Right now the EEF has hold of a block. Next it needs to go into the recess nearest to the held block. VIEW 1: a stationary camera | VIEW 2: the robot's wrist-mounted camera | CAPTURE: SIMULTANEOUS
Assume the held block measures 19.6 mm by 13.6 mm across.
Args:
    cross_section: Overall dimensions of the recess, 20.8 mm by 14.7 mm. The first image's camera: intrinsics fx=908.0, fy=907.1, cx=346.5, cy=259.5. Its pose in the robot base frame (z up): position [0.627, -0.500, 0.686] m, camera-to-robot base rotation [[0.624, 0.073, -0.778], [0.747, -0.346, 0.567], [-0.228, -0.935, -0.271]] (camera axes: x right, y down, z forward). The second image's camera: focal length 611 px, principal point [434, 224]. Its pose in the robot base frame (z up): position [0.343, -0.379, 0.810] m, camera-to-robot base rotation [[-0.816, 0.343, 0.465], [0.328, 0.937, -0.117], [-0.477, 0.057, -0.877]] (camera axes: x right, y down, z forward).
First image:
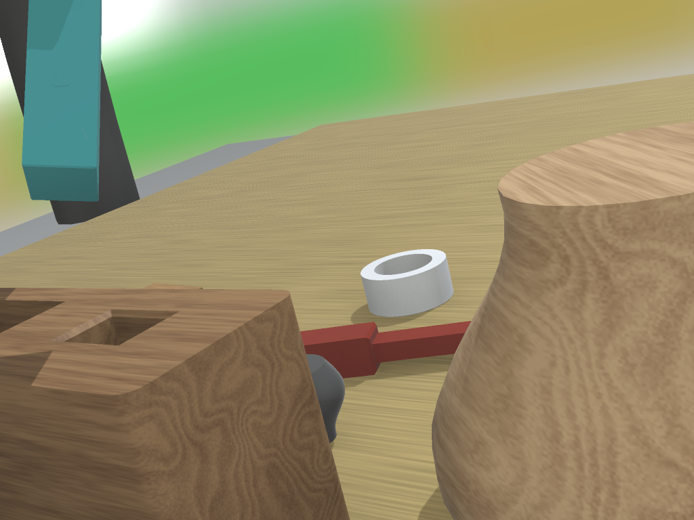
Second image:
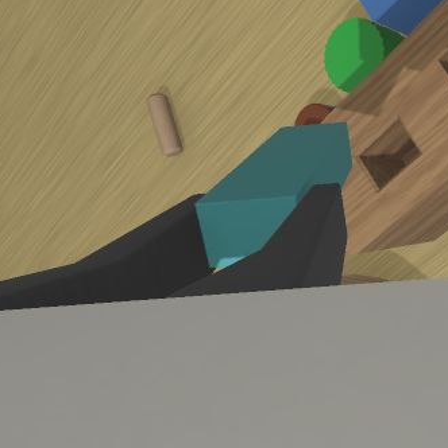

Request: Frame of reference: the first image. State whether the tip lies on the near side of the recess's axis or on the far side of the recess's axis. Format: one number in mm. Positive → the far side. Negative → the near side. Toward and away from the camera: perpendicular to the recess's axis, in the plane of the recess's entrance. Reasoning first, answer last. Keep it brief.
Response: The first image: tip at [62, 184], recess at [114, 326]
The second image: tip at [317, 146], recess at [386, 154]
Let g be the gap along the axis, d the offset away from the first image's camera, and s the offset to the right in the first image
s ≈ -1.1 mm
In the first image it looks 30.1 mm out along the axis: 0.96 g + 0.27 d = 30.1
In the second image it looks 20.9 mm out along the axis: 0.54 g - 0.83 d - 0.1 s = 20.9
Solving: g = 32.5 mm, d = -3.9 mm
Final answer: -3.9
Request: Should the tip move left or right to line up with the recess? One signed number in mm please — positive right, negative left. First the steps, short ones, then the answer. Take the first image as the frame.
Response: Tip at [62, 184], recess at [114, 326]
Gap along the axis ≈ 32.3 mm
Pushed straight in, it lands at [110, 332]
Its miss has a component of 5.6 px left
Scale that way ≈ 4.89 px/mm
Offset = 5.6 / 4.89 = 1.1 mm
Final answer: 1.1
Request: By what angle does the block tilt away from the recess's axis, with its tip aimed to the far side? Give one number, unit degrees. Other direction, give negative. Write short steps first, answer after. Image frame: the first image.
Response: If it were straight, the block would be seen about 83° from end-on
It's seen about 110° from end-on
Its back end leans 110 - 83 = 27° to the far side, so its tip points to the near side
Final answer: -27
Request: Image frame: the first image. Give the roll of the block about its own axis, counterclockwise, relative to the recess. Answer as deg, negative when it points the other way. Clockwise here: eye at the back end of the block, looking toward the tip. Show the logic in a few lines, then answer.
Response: Across its tip, its midline runs from [26, 183] to [97, 186]
Matched to the recess, that would run from [31, 176] to [91, 192]
So it's rolled about 36° clockwise
Final answer: -36
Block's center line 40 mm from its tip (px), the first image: [67, 7]
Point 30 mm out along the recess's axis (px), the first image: [70, 192]
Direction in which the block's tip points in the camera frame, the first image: [0.06, 0.96, -0.27]
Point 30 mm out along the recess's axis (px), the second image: [332, 149]
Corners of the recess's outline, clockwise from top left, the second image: [356, 155], [396, 118], [418, 152], [377, 188]
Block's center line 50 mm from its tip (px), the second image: [278, 198]
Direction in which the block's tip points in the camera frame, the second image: [0.00, -0.36, 0.93]
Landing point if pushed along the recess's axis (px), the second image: [377, 151]
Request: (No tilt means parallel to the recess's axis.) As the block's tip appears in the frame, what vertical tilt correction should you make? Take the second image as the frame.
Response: Tip tilted down
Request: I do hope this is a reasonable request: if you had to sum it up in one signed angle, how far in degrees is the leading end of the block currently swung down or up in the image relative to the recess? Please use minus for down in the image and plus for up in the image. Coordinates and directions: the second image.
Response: +15°
